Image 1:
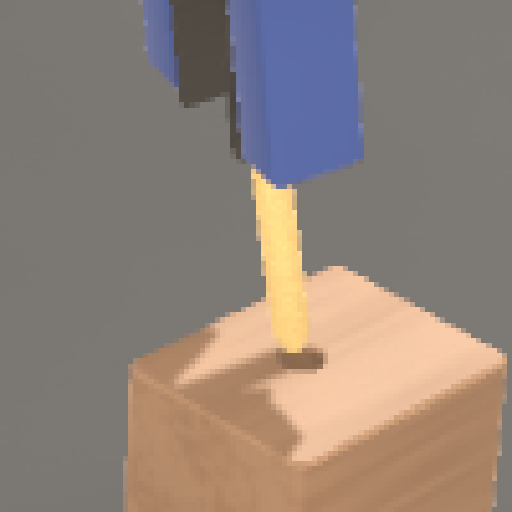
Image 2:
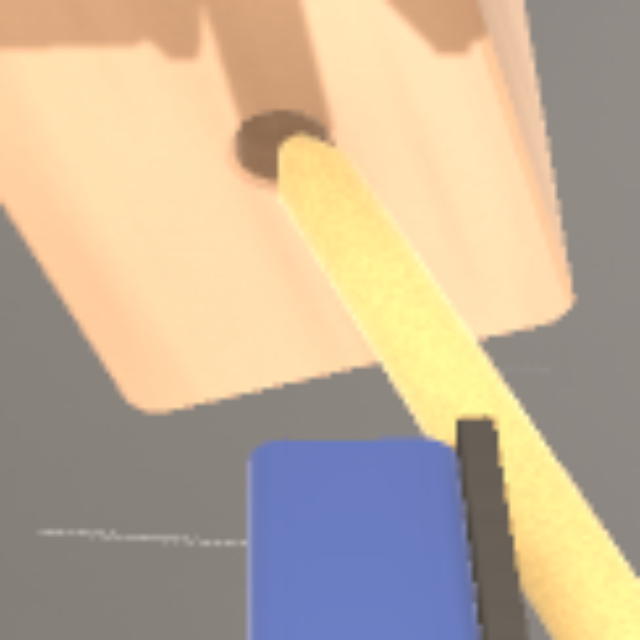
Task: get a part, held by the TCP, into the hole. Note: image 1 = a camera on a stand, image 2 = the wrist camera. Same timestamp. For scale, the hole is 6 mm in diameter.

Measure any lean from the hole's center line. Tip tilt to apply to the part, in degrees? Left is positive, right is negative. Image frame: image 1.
+11°

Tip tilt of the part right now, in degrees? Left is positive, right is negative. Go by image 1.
-11°

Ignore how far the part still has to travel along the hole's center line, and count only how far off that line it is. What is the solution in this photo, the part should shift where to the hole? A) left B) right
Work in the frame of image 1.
B

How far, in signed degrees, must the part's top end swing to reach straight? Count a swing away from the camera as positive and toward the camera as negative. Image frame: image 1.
-20°

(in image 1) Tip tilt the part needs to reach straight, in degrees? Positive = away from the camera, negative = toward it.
+20°

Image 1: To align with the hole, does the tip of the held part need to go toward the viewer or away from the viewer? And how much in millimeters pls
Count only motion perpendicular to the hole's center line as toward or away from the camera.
toward, 0.5 mm

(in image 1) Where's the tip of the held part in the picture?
(293, 351)

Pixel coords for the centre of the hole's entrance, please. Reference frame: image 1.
(301, 357)

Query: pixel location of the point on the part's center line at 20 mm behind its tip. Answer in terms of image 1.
(275, 205)

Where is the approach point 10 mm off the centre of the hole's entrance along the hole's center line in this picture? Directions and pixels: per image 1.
(305, 294)

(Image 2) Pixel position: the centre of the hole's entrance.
(280, 151)

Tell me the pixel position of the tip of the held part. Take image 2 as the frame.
(295, 149)

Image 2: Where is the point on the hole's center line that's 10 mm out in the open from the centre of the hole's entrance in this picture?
(283, 265)

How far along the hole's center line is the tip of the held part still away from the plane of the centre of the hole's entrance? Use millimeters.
0.6 mm

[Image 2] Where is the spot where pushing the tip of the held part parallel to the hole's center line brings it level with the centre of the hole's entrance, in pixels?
(295, 142)

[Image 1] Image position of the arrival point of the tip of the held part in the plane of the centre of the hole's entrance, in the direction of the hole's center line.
(293, 355)

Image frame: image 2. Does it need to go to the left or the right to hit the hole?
left

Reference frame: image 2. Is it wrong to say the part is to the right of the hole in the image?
No

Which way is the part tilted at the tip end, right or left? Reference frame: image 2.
Left

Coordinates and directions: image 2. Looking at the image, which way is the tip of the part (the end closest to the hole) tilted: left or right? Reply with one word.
left

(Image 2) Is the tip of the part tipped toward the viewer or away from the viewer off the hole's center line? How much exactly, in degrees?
toward, 1°
